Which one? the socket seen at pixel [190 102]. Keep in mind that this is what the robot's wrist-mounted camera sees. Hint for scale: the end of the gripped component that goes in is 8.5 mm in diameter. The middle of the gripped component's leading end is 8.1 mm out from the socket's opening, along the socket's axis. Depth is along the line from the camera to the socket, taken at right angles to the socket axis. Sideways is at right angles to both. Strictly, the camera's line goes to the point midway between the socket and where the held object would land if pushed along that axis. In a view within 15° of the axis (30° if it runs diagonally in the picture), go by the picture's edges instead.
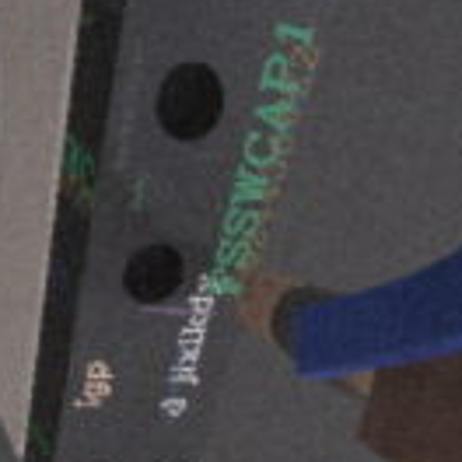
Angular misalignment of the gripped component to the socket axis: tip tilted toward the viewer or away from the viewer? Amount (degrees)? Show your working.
If it were straight, the gripped component would be seen about 41° from end-on
It's seen about 42° from end-on
Its back end leans 42 - 41 = 1° away from the viewer, so its tip points toward the viewer
So: 1° toward
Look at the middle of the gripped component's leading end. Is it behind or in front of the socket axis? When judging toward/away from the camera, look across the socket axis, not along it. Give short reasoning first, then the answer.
Tip at [260, 298], socket at [190, 102]
Gap along the axis ≈ 8.1 mm
Pushed straight in, it lands at [234, 272]
Its miss has a component of 138.5 px away from the viewer
Scale that way ≈ 6.46 px/mm
Offset = 138.5 / 6.46 = 21.4 mm
So: behind
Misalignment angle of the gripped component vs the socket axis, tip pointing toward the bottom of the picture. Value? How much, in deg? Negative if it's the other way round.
+11
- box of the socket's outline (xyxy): [155, 61, 224, 142]
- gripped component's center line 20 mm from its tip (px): [357, 350]
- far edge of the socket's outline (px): [214, 127]
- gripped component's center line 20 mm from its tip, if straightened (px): [336, 375]
